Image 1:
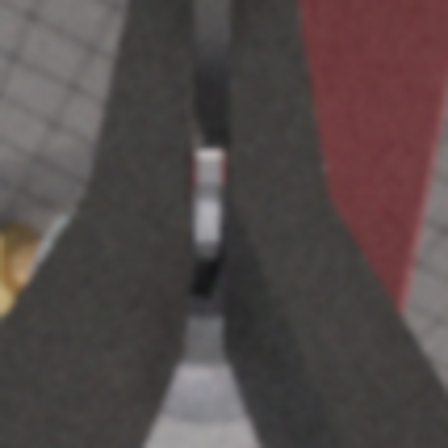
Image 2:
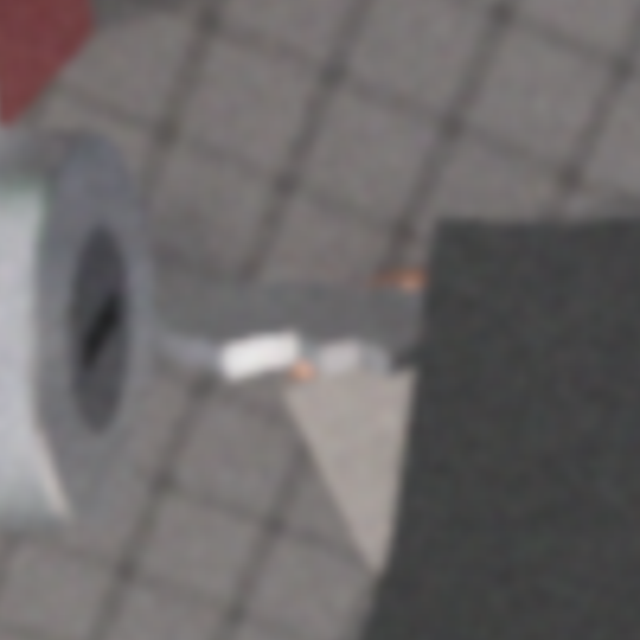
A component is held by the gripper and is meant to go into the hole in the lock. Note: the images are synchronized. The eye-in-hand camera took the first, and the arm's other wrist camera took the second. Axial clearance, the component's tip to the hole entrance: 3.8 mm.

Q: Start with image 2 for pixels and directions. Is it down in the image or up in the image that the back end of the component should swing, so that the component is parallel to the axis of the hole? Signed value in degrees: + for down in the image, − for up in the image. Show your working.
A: Tip at [158, 328]
10 mm back along its center line: [312, 332]
If it were straight, that would be at [310, 328]
The difference has a component of 4.2 px down in the image
At about 15.3 px/mm, that's 4.2 / 15.3 = 0.3 mm
Its back end leans asin(0.3 / 10) = 2° that way, so its tip points up in the image
Answer: -2
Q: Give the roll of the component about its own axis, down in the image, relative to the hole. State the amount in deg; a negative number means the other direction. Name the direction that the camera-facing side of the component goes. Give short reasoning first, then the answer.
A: Across its tip, its midline runs from [156, 315] to [160, 340]
Matched to the hole, that would run from [157, 313] to [159, 343]
So it's rolled about 15° down in the image
Answer: 15
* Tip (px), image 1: [207, 248]
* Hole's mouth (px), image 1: [209, 269]
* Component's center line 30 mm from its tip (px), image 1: [211, 52]
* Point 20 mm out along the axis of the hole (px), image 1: [201, 152]
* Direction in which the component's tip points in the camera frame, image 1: [-0.04, 0.77, 0.63]
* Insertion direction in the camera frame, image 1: [0.02, 0.76, 0.65]
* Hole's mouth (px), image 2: [100, 329]
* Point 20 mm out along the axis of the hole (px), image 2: [405, 330]
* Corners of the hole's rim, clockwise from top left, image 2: [115, 284], [120, 320], [85, 376], [80, 339]
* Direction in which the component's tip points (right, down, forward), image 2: [-1.00, -0.03, -0.04]
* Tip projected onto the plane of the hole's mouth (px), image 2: [100, 328]
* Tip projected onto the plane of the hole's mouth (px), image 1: [208, 269]
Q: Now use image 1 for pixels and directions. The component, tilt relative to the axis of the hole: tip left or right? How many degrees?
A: Left, 3 degrees
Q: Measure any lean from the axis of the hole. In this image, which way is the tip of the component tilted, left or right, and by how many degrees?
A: Left, 3 degrees
